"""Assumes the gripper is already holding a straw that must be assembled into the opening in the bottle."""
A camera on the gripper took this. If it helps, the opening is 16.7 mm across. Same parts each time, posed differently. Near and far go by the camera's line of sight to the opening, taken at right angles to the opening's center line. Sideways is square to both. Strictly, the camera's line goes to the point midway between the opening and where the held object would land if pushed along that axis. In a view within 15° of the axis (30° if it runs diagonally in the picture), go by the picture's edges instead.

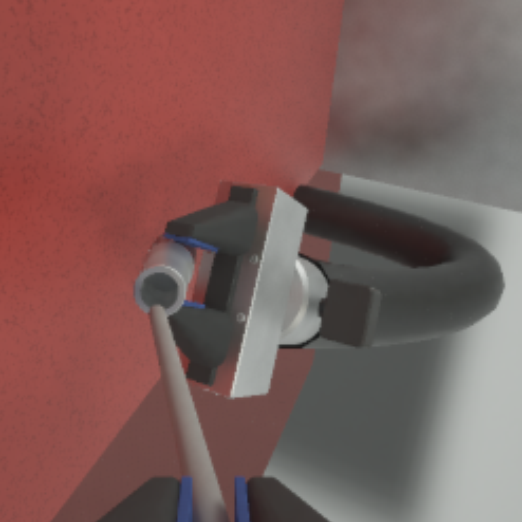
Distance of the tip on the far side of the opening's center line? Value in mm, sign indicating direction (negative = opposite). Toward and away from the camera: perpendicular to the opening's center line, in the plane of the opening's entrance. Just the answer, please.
5.7
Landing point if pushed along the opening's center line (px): [159, 305]
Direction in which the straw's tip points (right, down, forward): [-0.18, -0.10, 0.98]

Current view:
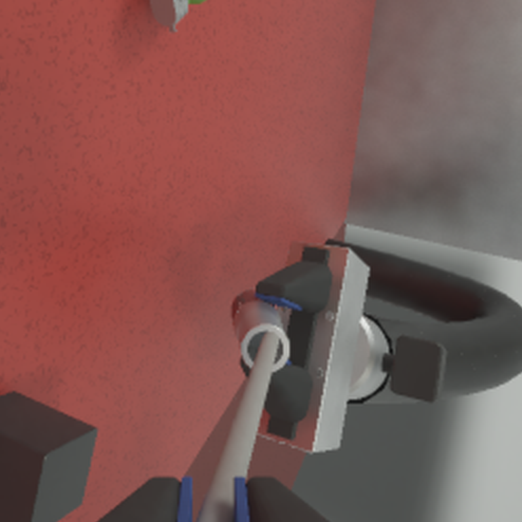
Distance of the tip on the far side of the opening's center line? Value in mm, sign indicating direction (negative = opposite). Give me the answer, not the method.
-11.3
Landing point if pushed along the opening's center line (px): [264, 323]
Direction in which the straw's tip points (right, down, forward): [0.19, -0.01, 0.98]

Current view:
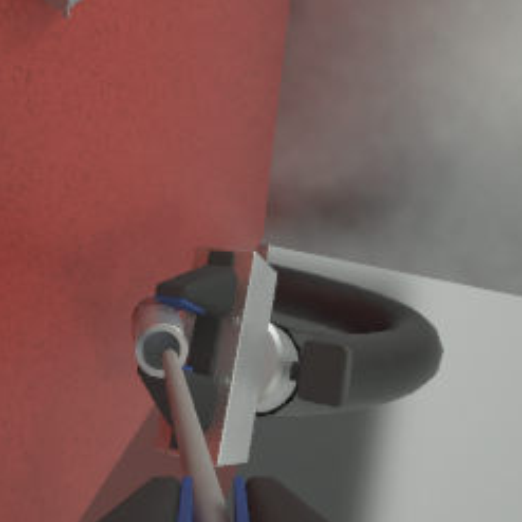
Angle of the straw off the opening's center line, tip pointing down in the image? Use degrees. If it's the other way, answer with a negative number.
0
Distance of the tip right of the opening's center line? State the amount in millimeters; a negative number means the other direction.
2.9
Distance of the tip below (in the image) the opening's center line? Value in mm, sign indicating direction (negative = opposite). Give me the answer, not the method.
0.8
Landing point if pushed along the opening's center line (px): [168, 352]
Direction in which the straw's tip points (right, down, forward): [-0.14, 0.05, 0.99]

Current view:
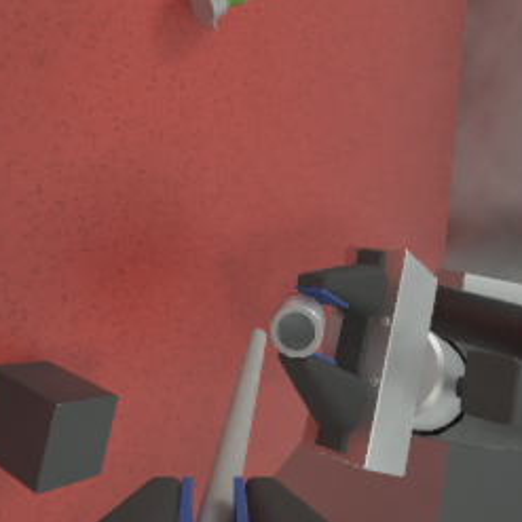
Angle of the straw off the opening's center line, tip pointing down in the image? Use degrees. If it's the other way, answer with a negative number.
-7
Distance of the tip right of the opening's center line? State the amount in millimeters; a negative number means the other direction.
-14.6
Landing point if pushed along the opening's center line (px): [262, 331]
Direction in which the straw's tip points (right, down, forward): [0.15, -0.02, 0.99]

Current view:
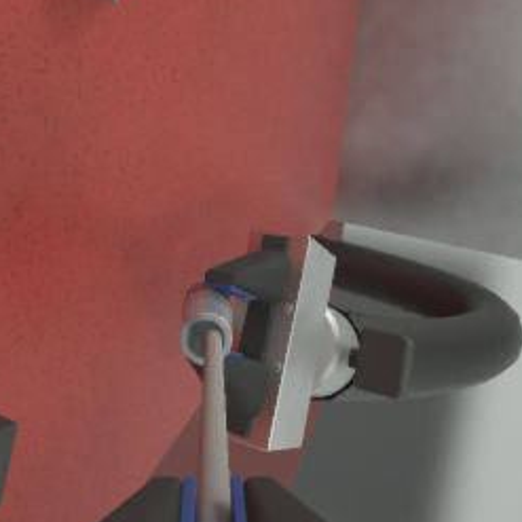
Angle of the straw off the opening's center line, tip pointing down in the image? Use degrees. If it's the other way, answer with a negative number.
0
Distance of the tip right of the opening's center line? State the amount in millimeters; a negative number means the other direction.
3.2
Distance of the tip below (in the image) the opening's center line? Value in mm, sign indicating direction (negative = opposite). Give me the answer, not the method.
-2.6
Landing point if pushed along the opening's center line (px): [213, 333]
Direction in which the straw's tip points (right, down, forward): [0.00, -0.01, 1.00]

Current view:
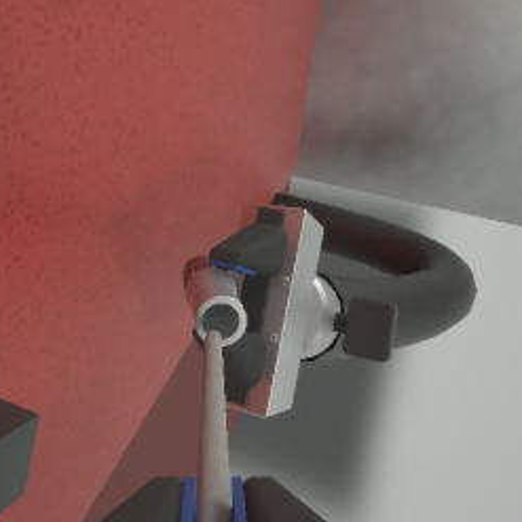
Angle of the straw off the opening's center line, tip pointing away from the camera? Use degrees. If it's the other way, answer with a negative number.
7
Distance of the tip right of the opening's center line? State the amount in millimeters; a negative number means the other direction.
-5.3
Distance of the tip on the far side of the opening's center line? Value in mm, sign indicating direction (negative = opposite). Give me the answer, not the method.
1.9
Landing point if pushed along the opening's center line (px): [210, 329]
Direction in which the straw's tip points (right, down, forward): [0.00, -0.01, 1.00]

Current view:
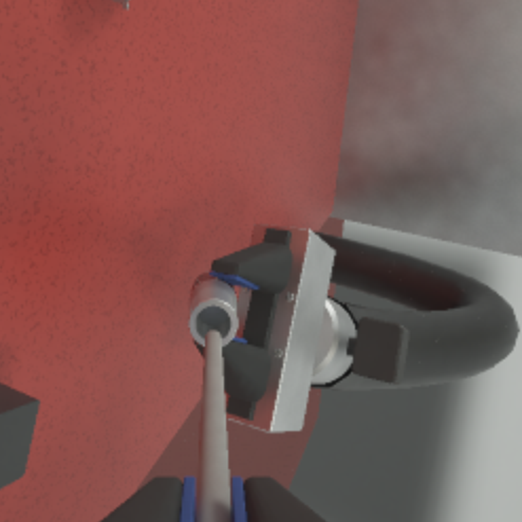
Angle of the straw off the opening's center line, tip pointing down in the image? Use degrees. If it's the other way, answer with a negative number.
0
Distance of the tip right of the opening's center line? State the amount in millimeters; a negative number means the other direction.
0.0
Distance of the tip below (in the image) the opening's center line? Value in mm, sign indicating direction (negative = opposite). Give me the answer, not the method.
0.0
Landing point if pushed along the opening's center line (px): [213, 323]
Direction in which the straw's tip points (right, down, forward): [0.00, -0.01, 1.00]

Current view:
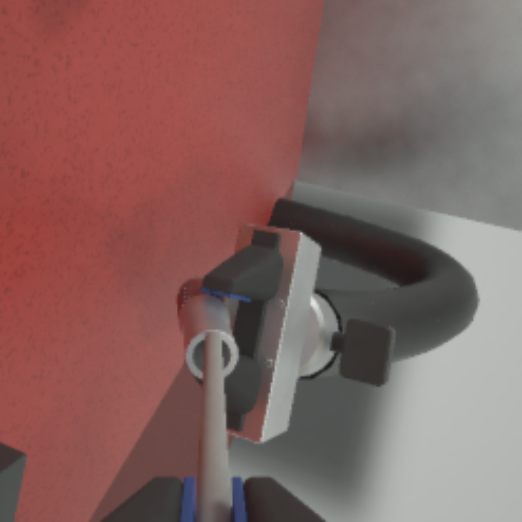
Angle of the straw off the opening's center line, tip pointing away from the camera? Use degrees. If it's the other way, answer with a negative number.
7
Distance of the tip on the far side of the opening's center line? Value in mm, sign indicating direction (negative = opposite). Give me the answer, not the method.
-10.2
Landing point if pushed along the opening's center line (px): [211, 332]
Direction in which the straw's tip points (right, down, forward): [0.00, -0.01, 1.00]
